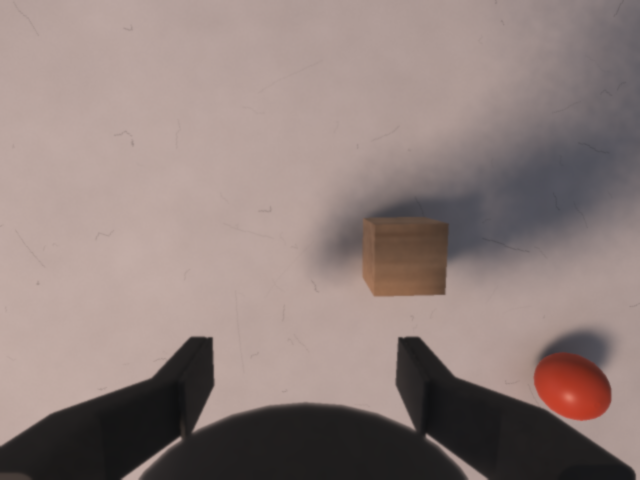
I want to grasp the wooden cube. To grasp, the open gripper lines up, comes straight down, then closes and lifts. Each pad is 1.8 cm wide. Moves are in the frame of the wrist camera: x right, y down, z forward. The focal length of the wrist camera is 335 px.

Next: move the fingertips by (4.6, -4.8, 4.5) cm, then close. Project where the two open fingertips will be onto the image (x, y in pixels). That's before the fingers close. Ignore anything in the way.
(339, 227) and (469, 229)

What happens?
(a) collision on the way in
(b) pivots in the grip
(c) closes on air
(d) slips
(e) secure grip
e

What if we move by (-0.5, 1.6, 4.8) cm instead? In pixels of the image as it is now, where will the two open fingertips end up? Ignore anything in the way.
(235, 357) and (365, 357)

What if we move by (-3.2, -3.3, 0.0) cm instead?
(121, 266) and (305, 268)

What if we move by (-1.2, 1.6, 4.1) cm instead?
(216, 363) and (351, 362)

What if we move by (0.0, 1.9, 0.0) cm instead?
(213, 415) and (396, 414)

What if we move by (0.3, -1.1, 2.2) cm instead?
(238, 315) and (391, 316)

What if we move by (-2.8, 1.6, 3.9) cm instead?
(180, 364) and (318, 363)

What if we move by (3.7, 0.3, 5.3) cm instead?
(320, 329) and (445, 329)

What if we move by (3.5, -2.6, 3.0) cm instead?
(316, 276) and (460, 277)
